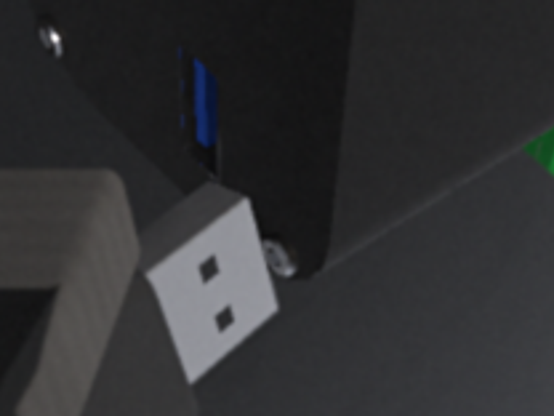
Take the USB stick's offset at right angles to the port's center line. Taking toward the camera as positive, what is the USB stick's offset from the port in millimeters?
8.4 mm

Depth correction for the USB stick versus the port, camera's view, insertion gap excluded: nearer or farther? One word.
farther

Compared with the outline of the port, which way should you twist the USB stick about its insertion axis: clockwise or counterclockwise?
Twist it clockwise.

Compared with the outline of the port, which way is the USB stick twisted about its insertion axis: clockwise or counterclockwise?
It's twisted counterclockwise.

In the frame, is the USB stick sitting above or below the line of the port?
Below

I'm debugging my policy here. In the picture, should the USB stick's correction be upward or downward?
Upward

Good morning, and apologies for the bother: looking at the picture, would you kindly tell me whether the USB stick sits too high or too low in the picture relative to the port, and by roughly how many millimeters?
Too low, by 11.3 mm

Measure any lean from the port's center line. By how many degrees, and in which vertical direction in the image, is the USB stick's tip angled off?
7° up

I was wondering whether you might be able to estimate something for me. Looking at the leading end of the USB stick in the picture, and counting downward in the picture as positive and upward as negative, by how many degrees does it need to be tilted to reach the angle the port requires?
+7°

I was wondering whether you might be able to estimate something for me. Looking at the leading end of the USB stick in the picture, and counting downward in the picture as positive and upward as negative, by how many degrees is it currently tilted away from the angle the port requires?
-7°

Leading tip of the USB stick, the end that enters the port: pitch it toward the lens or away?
Toward the lens

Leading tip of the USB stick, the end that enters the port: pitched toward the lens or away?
Away
